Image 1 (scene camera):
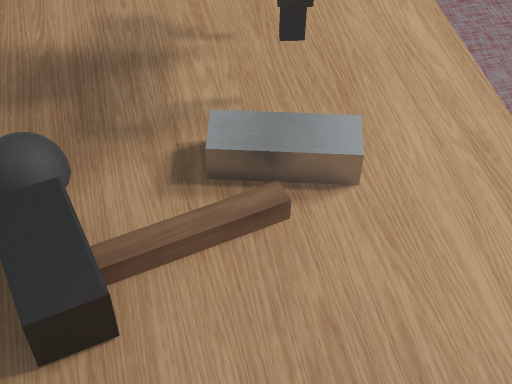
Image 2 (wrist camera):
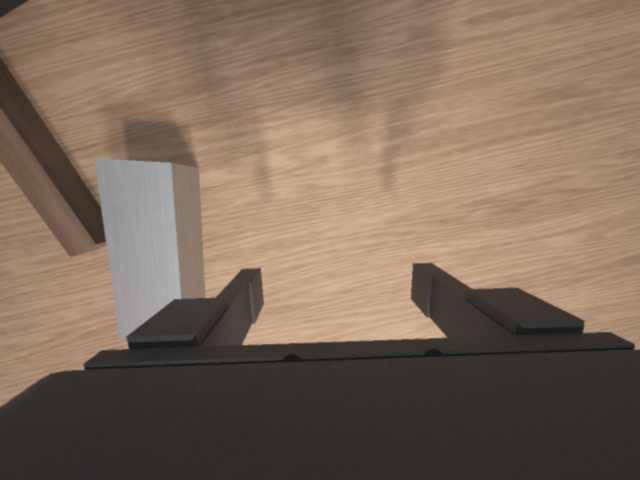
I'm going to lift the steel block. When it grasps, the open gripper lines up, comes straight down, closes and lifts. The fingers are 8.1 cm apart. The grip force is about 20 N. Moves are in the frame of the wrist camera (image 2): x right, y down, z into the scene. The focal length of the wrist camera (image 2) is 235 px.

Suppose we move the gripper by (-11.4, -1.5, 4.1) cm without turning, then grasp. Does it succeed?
Yes

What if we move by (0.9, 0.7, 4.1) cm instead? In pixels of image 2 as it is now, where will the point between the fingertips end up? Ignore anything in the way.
(345, 282)

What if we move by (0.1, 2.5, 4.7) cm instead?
(333, 305)
